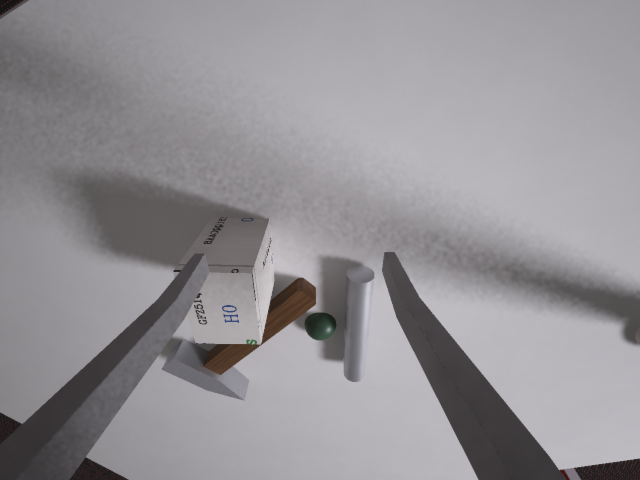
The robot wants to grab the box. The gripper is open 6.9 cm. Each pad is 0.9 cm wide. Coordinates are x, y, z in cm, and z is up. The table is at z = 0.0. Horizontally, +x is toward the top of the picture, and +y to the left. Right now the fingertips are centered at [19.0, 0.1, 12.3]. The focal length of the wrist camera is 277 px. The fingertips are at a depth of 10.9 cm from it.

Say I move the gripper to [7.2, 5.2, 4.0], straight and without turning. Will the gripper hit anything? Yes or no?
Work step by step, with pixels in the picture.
Path of the gripper's tip: [295, 262] to [249, 315]
Height above the table: 12.3 cm to 4.0 cm
After 9.0 cm, a finger hits the box at [210, 308].
Answer: Yes

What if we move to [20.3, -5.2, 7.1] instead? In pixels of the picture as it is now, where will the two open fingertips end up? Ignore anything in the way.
[335, 183] and [466, 182]

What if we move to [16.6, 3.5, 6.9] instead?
[189, 241] and [303, 240]
